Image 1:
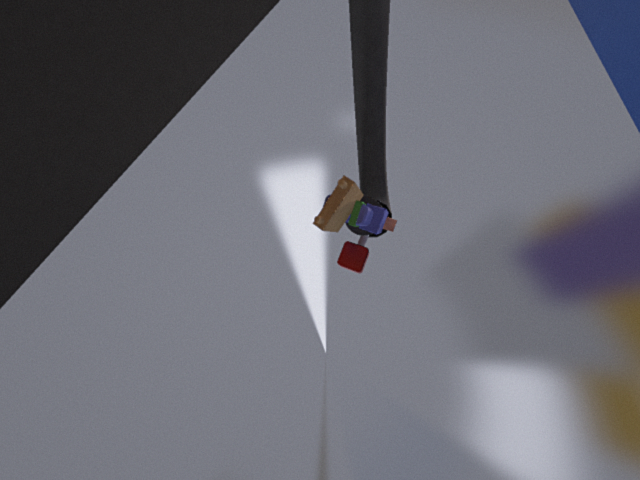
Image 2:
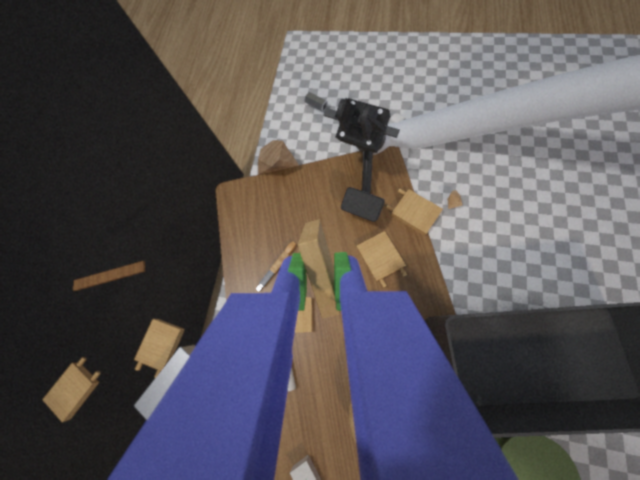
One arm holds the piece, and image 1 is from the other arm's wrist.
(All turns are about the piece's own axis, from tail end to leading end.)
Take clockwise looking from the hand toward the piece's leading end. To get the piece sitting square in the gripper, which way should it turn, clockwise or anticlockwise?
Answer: clockwise
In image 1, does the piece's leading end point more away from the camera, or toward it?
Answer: toward
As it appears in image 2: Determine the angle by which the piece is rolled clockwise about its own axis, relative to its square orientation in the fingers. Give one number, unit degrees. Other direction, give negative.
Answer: -15.5
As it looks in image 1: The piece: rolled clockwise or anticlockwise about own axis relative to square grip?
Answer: clockwise
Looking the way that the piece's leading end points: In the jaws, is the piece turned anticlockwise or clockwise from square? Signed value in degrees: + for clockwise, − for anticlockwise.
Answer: -15.5
